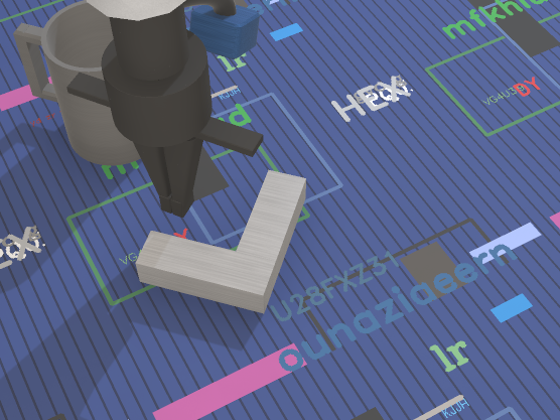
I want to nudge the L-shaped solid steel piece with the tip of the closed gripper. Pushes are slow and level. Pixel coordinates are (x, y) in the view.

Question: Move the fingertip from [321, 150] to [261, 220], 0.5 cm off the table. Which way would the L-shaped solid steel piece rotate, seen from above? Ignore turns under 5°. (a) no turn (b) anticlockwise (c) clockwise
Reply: a
